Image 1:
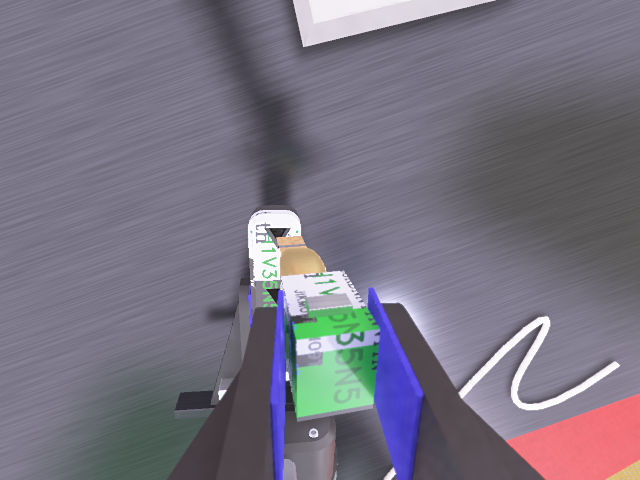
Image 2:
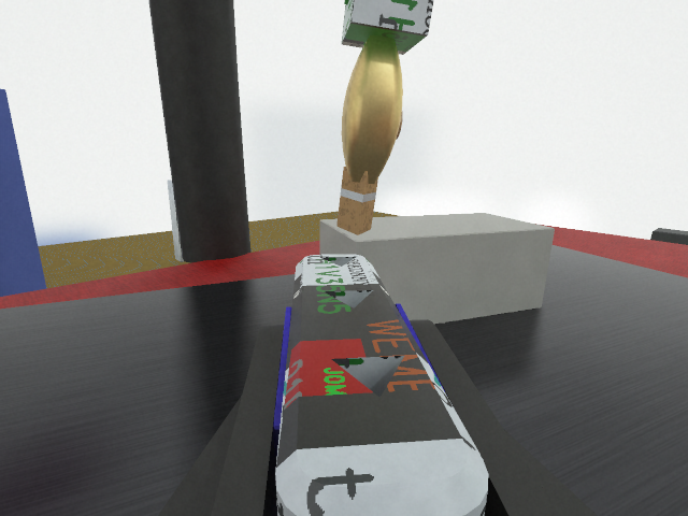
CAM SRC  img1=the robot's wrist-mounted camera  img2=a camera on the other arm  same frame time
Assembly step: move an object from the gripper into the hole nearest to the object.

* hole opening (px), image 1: (277, 235)
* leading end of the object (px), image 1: (288, 242)
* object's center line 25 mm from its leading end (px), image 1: (299, 273)
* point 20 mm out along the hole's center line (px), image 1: (277, 254)
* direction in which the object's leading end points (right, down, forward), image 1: [-0.22, -0.37, 0.90]
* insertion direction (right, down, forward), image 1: [-0.11, -0.34, 0.93]
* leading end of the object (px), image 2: (355, 230)
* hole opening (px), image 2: (339, 259)
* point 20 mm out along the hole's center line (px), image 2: (339, 184)
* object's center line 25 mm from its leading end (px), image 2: (368, 131)
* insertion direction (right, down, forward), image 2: [-0.01, 0.96, 0.27]
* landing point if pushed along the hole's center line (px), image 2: (354, 259)
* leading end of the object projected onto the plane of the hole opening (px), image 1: (288, 235)
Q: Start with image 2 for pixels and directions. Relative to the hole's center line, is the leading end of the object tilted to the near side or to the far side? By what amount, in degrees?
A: 1 deg to the far side
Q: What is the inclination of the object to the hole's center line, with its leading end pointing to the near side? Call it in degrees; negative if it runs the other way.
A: -1
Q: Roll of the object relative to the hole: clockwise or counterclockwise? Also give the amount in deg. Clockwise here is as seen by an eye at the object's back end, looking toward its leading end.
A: 1 deg counterclockwise
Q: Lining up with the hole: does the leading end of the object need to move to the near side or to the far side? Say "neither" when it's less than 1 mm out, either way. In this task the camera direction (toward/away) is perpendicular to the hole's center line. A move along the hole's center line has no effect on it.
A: neither
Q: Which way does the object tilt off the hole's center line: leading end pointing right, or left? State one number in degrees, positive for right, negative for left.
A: -7
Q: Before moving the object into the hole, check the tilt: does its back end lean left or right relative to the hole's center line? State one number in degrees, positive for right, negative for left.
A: +7
